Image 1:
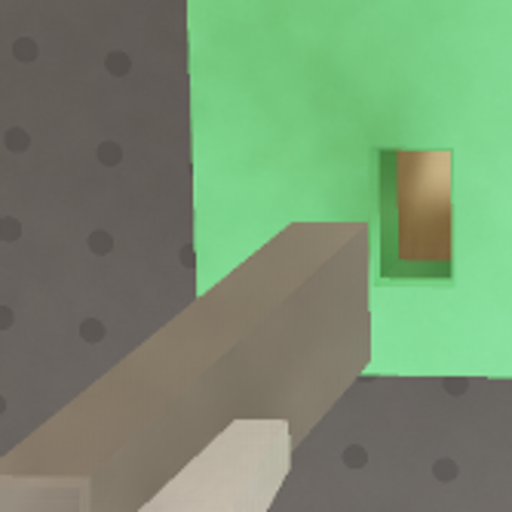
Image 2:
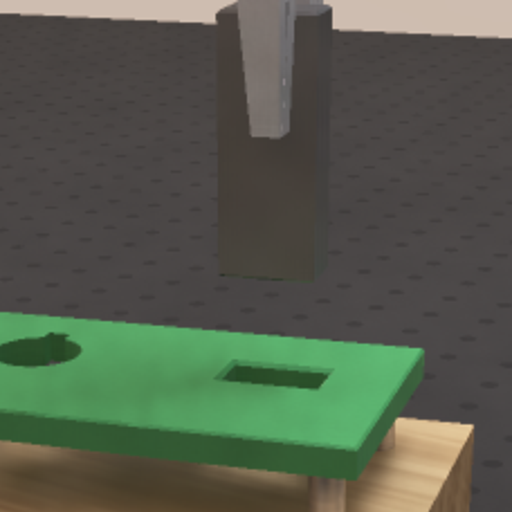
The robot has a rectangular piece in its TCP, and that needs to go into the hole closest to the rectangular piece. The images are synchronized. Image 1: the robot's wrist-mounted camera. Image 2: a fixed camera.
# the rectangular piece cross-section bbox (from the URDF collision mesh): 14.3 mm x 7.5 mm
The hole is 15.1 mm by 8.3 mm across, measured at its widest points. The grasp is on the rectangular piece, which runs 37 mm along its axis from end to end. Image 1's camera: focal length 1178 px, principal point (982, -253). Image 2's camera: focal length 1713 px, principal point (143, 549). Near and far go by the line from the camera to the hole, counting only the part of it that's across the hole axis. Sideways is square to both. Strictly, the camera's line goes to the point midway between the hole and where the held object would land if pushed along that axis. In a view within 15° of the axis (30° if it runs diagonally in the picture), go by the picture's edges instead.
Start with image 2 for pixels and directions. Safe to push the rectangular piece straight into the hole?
Yes. It's lined up and straight, so slide it straight in.
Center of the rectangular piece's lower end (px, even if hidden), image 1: (334, 289)
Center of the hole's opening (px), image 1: (412, 217)
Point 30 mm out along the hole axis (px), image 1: (248, 378)
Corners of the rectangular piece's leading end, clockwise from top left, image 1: (299, 223), (366, 224), (369, 354), (303, 353)
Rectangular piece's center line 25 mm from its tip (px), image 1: (160, 457)
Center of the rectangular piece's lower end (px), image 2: (273, 273)
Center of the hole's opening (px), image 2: (274, 374)
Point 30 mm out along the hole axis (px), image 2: (275, 175)
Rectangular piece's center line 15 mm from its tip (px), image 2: (273, 170)
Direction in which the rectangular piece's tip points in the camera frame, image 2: [0.03, 0.90, 0.43]
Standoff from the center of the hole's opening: 15.6 mm
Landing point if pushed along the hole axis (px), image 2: (272, 374)
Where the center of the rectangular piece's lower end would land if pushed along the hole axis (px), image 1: (410, 215)
